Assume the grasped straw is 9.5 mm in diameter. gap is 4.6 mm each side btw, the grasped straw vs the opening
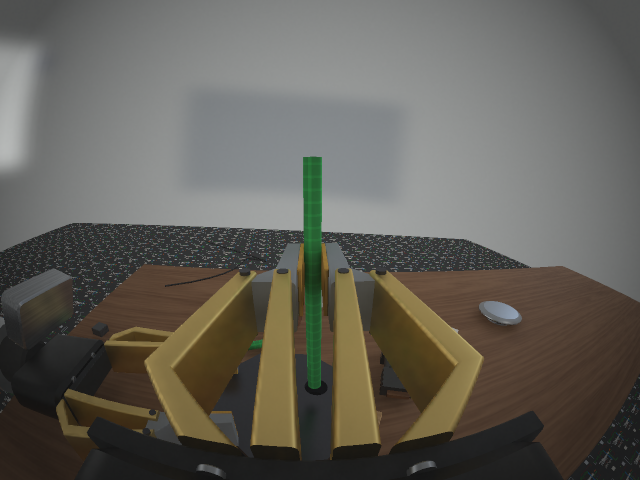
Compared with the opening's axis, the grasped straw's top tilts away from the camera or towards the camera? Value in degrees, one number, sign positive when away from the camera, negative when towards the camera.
-3

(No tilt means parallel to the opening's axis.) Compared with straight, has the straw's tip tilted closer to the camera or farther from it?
Farther from the camera.

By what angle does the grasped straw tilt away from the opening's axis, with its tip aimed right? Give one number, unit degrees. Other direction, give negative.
5

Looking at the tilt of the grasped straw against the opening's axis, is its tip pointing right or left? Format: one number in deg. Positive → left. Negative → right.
-5

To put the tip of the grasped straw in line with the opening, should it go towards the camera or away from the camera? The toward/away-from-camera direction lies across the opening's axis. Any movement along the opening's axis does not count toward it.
away

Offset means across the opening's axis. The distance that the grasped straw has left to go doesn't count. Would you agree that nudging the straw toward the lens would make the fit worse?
Yes
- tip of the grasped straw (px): (314, 384)
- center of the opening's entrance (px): (316, 386)
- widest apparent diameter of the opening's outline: 23 px
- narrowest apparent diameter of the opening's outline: 16 px
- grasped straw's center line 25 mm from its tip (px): (314, 360)
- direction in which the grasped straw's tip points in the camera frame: [0.00, 0.96, 0.29]
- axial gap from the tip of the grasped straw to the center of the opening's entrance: 16 mm
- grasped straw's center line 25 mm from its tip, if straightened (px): (317, 359)
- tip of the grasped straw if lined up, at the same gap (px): (317, 373)
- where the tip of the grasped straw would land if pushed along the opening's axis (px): (312, 397)
